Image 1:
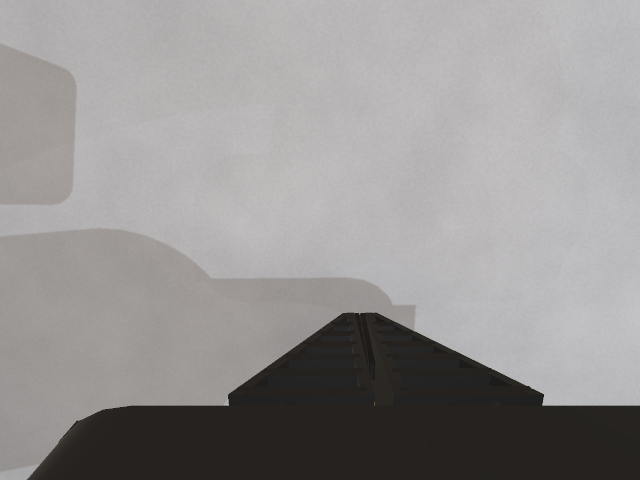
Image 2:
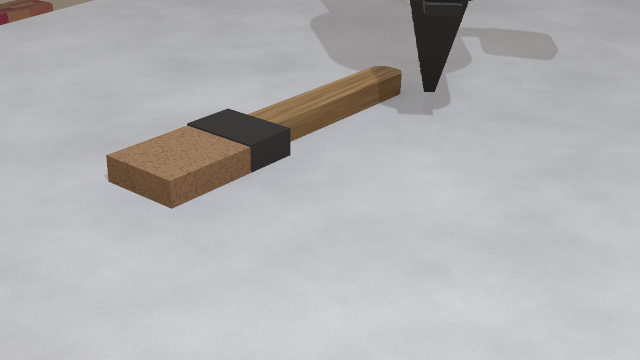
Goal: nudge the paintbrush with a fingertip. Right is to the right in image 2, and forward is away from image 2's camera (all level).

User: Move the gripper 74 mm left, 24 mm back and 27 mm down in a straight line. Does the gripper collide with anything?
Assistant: Yes.
